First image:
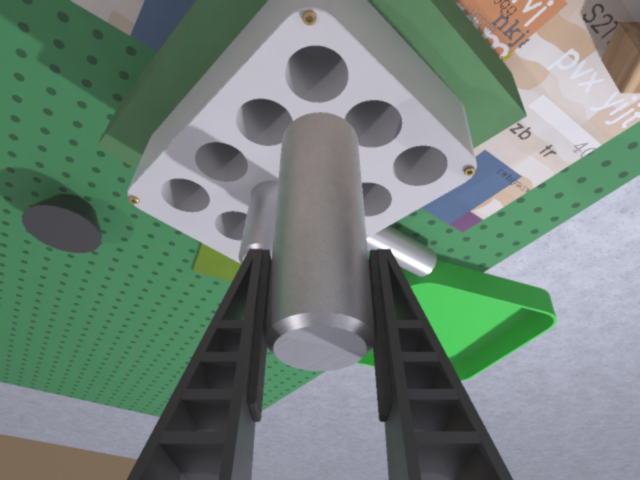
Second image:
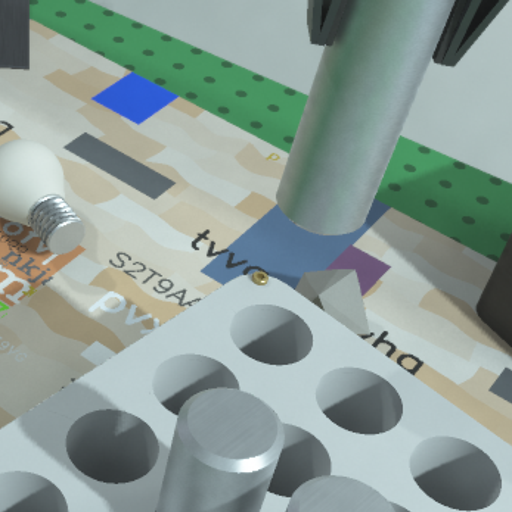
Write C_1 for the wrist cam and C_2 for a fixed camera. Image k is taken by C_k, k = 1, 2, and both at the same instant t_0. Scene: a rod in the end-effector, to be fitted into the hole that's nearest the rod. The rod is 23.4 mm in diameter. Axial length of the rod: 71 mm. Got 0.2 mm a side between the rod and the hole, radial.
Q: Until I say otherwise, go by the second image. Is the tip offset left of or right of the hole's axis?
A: Right
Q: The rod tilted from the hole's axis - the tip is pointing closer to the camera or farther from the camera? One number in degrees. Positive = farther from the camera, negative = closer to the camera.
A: -3
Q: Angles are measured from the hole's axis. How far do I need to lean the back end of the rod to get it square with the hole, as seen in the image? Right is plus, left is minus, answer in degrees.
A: -2°
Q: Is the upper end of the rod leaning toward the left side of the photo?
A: No
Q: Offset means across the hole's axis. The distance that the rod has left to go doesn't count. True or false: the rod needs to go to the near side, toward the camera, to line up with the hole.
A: True
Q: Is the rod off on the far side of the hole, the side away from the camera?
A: Yes
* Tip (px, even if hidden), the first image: (319, 141)
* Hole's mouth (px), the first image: (316, 75)
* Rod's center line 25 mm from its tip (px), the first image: (319, 197)
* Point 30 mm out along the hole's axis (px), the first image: (311, 126)
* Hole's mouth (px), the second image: (271, 334)
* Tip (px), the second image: (318, 211)
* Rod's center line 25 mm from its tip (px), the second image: (349, 129)
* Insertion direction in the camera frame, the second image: [-0.09, 0.67, 0.73]
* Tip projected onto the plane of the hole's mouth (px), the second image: (283, 325)
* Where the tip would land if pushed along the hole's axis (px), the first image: (326, 66)
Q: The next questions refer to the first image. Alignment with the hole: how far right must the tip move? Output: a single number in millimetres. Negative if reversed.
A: -3
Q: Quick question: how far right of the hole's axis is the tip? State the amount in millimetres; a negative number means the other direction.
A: 3
